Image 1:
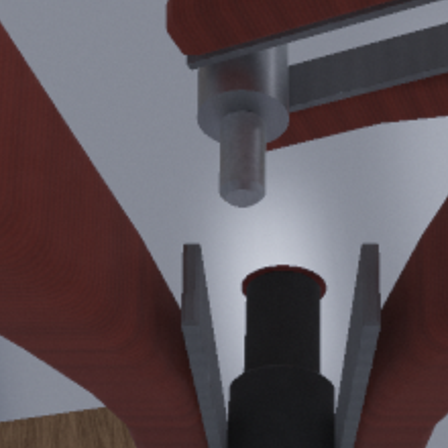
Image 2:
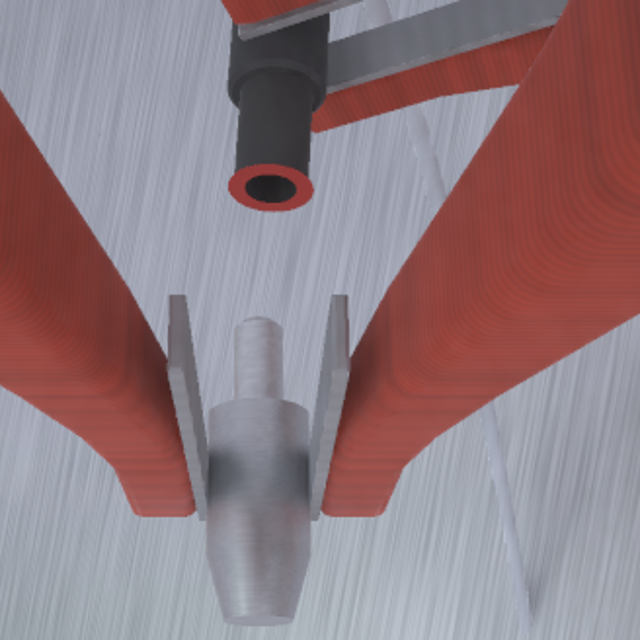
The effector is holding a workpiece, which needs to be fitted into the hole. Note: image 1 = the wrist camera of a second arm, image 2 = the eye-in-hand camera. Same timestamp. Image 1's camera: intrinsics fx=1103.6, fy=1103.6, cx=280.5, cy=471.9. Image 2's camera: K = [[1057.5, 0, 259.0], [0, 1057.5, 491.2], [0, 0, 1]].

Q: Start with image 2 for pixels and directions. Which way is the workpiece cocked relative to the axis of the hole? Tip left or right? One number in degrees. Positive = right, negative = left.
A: -3
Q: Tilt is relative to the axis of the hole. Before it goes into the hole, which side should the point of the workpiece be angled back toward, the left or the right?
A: It should be angled back toward the right.
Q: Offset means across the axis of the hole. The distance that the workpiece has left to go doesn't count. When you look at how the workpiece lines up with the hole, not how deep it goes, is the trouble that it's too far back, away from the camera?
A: Yes
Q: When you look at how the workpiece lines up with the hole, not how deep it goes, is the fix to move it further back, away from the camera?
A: No
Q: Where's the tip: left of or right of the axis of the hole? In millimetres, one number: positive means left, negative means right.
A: 0
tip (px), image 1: (242, 198)
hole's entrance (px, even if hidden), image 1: (283, 288)
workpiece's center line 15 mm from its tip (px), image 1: (243, 91)
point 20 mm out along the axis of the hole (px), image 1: (286, 140)
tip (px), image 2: (258, 324)
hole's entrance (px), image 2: (270, 188)
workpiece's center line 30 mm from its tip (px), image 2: (258, 587)
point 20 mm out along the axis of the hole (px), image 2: (260, 355)
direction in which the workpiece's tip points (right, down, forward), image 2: [0.00, -0.96, 0.28]
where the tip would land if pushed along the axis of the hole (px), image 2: (265, 215)
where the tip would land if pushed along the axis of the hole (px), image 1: (238, 300)
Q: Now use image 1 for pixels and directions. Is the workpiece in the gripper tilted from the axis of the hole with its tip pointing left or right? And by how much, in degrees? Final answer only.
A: right, 1°
